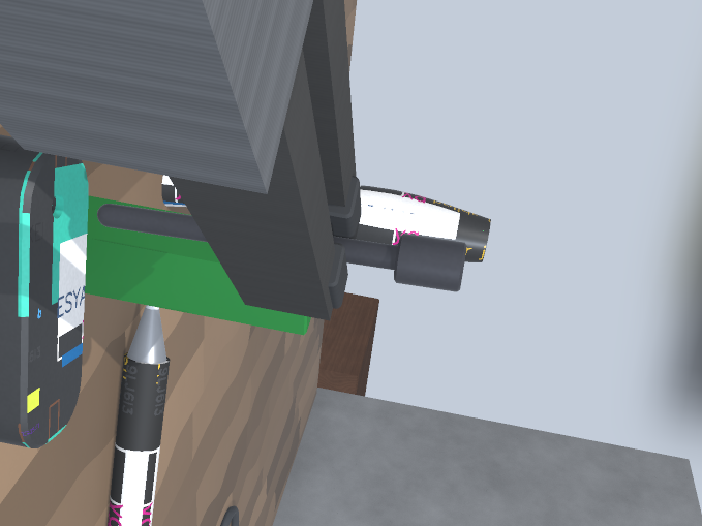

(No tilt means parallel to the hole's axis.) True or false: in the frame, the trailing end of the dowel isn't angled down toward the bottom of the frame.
True

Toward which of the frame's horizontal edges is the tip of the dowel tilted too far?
Toward the bottom edge

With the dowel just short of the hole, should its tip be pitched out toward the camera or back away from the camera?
Out toward the camera

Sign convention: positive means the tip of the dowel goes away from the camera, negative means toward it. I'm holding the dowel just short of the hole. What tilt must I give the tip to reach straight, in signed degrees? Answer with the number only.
-2

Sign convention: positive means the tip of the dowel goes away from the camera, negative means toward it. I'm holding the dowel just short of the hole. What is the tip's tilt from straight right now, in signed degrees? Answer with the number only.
2
